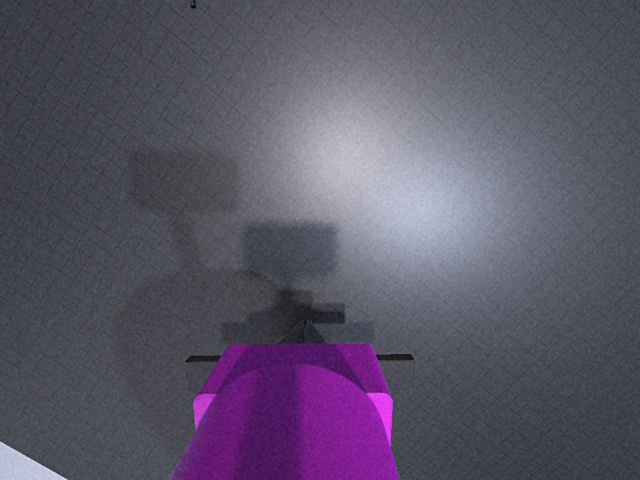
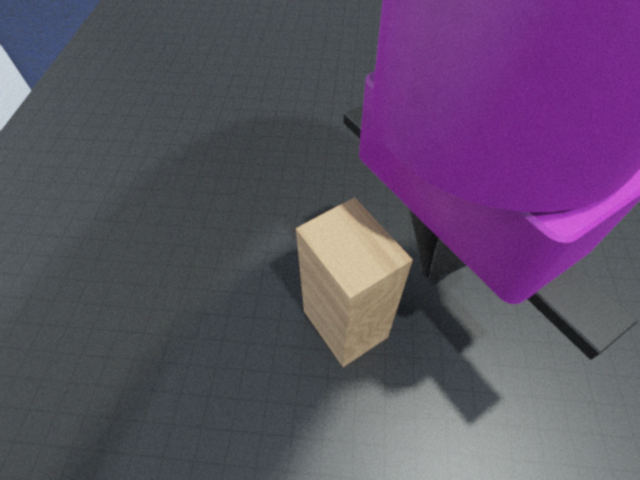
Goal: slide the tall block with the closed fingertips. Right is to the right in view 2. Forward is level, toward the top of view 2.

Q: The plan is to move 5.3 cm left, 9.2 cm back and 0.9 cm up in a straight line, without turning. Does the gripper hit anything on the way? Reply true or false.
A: true
